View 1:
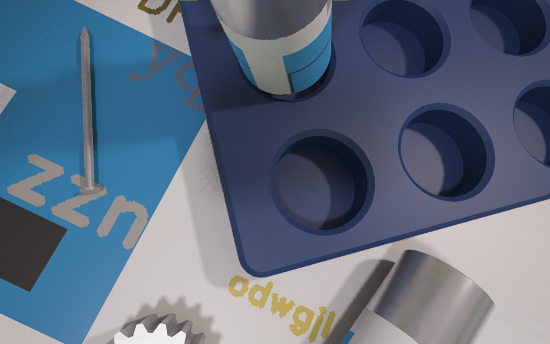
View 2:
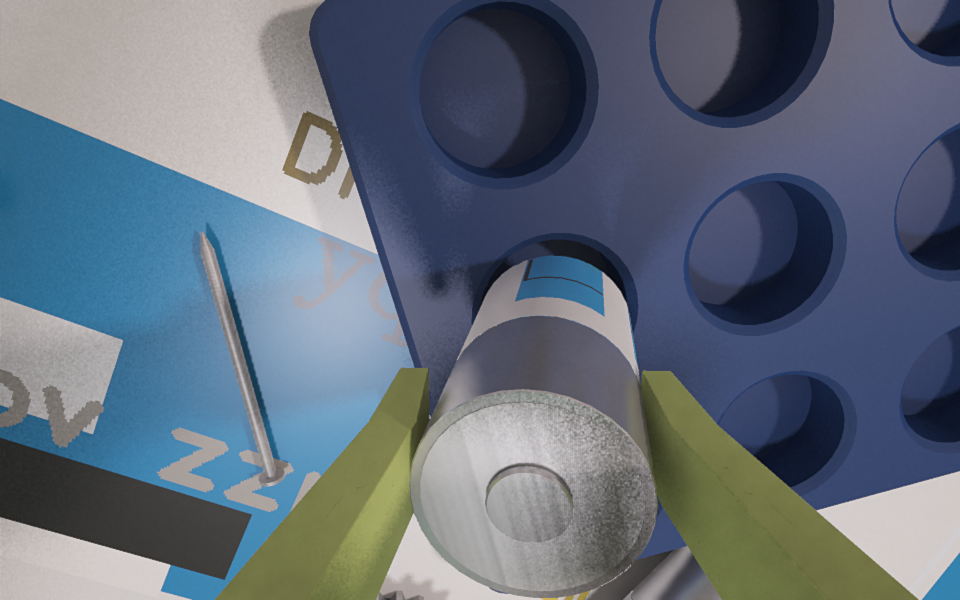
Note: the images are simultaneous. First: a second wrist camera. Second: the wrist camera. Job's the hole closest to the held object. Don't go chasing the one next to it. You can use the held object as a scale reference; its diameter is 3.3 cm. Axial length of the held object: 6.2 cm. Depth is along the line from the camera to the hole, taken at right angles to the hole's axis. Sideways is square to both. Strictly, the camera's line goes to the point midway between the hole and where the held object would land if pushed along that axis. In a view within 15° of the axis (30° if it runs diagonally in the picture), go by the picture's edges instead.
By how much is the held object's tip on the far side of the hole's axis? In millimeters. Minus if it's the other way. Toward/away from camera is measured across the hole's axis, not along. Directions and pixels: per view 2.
0.6

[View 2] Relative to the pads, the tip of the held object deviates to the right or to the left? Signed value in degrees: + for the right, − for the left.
8.0

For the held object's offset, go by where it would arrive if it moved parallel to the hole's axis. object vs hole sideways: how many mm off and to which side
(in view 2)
1.7 mm, left
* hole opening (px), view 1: (286, 55)
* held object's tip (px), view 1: (285, 52)
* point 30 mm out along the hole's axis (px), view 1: (301, 1)
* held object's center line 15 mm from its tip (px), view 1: (279, 28)
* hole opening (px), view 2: (555, 315)
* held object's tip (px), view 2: (553, 327)
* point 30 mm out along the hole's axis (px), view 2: (589, 373)
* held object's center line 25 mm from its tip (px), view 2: (546, 378)
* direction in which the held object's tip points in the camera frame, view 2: [0.16, -0.34, 0.93]
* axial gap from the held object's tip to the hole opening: 4.0 mm
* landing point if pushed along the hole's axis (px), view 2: (550, 320)
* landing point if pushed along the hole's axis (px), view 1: (283, 58)
